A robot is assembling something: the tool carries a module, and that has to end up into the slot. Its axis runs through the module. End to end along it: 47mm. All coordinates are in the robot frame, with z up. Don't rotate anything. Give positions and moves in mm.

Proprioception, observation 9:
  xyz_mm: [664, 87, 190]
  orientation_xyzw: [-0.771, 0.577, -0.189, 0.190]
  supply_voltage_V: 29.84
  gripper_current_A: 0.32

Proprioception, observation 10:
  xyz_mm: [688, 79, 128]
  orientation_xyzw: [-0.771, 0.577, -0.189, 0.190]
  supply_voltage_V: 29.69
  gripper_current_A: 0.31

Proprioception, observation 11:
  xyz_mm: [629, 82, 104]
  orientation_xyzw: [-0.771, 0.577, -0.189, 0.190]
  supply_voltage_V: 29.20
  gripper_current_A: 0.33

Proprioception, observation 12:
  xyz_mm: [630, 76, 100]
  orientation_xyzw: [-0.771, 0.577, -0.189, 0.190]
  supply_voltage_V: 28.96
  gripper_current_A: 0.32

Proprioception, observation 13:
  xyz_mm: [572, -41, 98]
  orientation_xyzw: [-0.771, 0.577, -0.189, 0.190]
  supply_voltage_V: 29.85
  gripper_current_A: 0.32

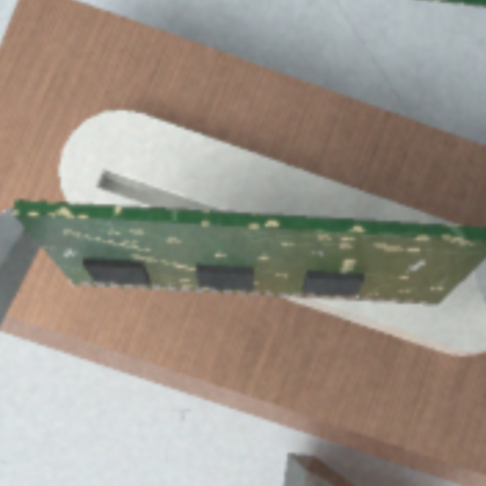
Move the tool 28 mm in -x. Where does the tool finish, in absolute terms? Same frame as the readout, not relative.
[544, -41, 98]

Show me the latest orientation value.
[-0.771, 0.577, -0.189, 0.190]
